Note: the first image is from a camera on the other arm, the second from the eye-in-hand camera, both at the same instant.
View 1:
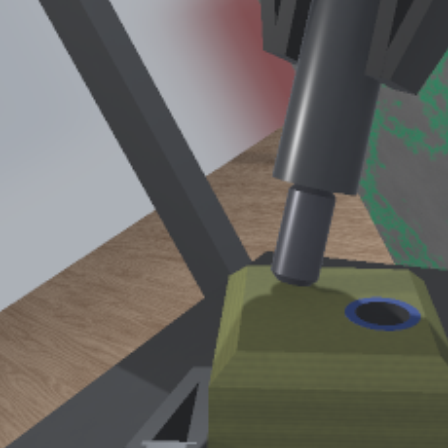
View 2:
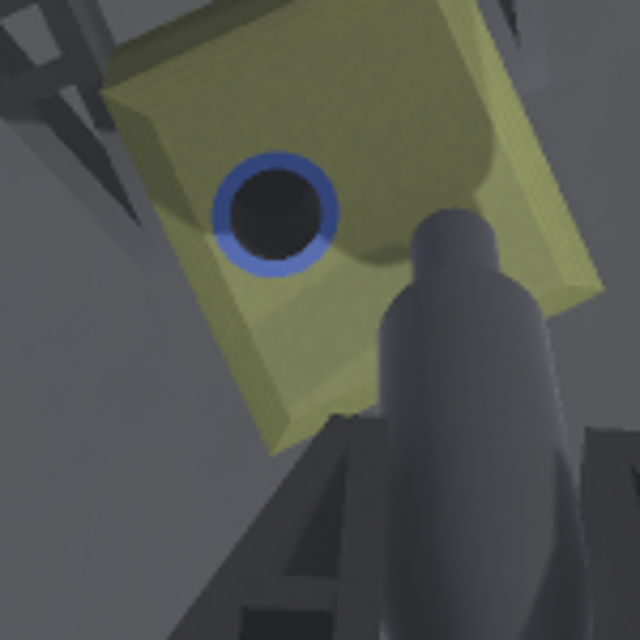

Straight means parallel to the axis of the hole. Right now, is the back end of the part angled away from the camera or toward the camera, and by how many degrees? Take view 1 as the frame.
Away from the camera, 13 degrees
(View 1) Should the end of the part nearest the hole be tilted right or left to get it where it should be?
right
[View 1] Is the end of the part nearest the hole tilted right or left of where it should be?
left
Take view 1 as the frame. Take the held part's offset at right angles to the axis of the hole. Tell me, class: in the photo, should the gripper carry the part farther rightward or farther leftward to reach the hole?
It should carry it farther rightward.
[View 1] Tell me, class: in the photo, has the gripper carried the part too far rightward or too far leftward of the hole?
It has carried it too far leftward.
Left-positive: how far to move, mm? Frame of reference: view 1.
-9.9 mm
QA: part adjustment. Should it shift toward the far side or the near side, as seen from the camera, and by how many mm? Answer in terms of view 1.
Near side, 5.5 mm
